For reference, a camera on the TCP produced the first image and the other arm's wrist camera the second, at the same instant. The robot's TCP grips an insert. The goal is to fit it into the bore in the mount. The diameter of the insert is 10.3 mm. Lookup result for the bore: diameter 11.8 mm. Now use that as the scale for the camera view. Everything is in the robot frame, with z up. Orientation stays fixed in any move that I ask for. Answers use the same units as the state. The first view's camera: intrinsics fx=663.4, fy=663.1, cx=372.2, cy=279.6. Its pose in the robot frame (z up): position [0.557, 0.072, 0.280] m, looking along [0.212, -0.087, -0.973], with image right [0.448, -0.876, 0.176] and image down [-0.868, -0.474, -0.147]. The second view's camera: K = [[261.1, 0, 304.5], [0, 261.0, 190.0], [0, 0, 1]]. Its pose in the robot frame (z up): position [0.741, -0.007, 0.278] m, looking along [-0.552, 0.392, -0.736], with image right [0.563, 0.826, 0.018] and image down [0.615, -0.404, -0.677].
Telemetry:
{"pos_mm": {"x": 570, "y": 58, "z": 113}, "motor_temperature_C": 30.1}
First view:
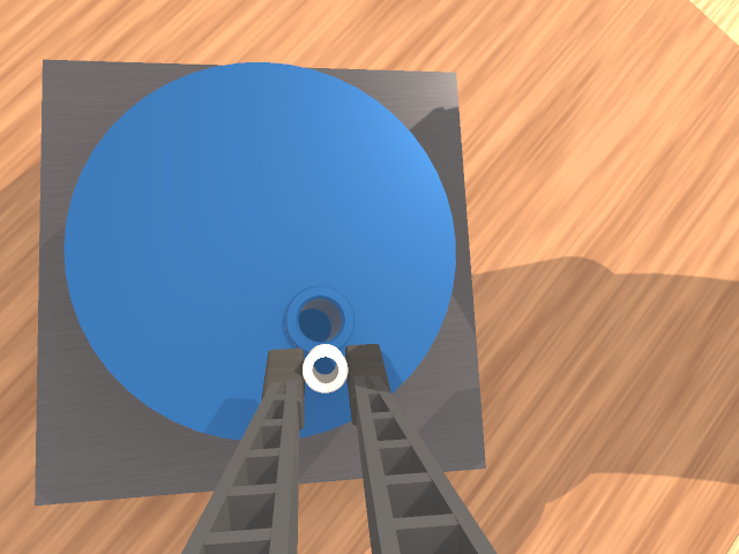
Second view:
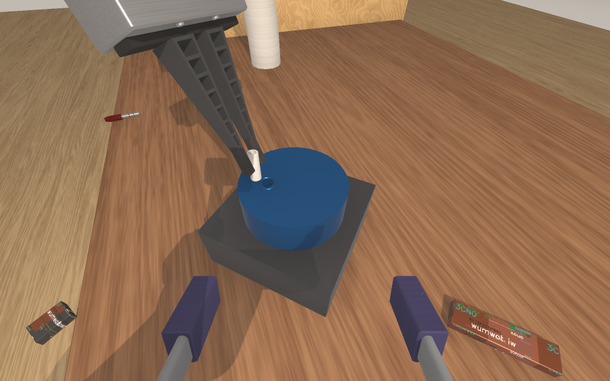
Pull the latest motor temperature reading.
30.1 C
